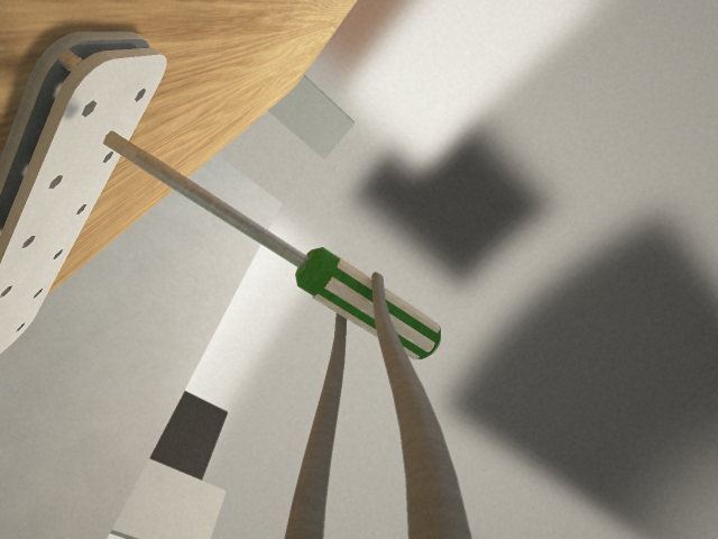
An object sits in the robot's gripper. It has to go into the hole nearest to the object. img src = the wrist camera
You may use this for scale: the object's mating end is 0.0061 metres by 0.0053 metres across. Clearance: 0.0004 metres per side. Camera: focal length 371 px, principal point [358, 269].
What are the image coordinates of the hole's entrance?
[89, 108]

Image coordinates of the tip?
[108, 137]

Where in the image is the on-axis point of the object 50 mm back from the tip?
[244, 224]

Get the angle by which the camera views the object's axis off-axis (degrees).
73°

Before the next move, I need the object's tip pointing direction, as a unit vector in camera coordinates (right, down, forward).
[-0.78, -0.52, -0.34]

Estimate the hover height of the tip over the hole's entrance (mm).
9.3 mm

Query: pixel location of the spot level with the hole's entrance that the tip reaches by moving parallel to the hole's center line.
[79, 116]

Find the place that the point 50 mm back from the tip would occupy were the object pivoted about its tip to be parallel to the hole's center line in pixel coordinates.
[240, 230]

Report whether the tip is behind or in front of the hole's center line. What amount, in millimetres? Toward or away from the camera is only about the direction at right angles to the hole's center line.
in front, 1.9 mm

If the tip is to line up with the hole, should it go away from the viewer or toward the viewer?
away

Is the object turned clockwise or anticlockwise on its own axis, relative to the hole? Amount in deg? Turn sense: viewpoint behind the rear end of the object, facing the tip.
Hard to tell from this view: somewhere between 17° clockwise and 11° anticlockwise. A closer look or another angle would help.

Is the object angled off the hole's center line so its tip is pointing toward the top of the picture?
no

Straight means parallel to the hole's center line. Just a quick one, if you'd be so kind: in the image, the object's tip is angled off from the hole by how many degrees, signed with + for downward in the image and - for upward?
+3°

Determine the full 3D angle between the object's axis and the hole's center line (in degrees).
3°
